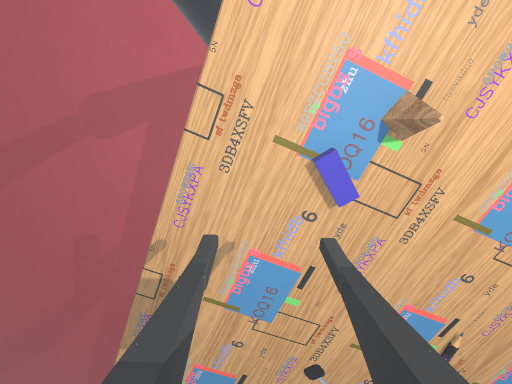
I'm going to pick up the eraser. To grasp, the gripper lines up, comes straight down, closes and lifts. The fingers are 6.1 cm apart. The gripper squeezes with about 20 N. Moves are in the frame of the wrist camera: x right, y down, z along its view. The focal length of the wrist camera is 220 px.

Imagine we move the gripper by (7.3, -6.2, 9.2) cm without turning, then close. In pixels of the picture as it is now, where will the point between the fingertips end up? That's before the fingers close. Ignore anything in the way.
(335, 160)

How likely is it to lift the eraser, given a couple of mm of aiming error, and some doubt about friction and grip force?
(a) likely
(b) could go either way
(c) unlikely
a
